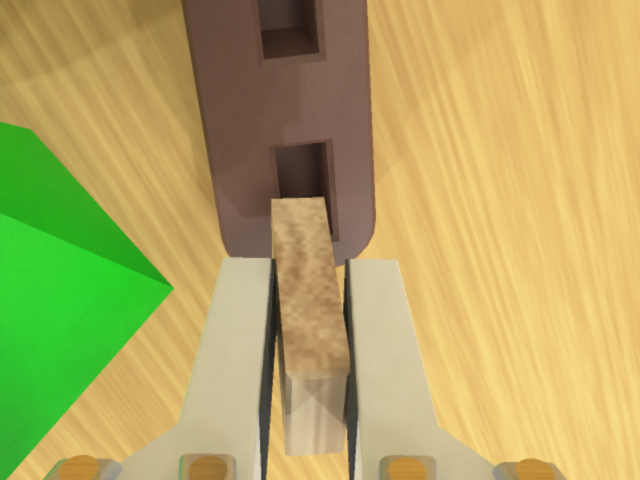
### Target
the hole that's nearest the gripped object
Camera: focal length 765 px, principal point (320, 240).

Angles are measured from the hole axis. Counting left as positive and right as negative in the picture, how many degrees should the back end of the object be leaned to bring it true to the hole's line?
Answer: -3°
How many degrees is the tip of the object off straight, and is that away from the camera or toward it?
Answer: 9°, toward the camera
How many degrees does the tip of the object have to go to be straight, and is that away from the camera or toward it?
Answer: 9°, away from the camera
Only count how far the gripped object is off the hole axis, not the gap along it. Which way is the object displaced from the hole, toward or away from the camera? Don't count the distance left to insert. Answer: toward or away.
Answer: away
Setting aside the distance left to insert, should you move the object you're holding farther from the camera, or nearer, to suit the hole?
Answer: Nearer
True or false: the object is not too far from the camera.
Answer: False
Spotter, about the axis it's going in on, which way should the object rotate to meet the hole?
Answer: Counterclockwise
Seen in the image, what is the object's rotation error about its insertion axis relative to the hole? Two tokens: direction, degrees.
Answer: clockwise 5
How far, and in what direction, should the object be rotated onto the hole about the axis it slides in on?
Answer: 5 degrees counterclockwise
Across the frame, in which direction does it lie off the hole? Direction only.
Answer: left
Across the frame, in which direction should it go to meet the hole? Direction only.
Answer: right
